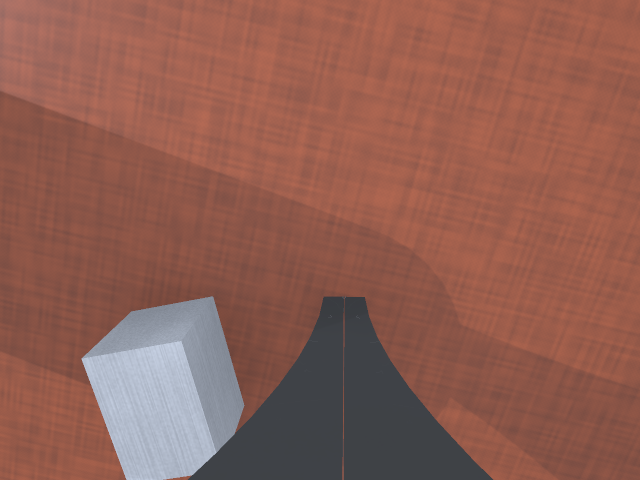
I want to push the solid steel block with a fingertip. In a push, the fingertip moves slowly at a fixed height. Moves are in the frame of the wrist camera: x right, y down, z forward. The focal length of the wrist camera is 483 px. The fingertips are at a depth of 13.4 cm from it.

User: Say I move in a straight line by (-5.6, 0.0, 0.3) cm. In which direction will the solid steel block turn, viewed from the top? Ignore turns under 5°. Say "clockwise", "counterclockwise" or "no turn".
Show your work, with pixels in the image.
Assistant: The push goes from (344, 316) to (146, 313).
In the image, it goes mostly left.
The center of mass is at (173, 385). Projected to the push's height, it's at (182, 370).
The push's line passes above the center of mass.
Pushing left, above the center of mass, turns it counterclockwise.
Answer: counterclockwise
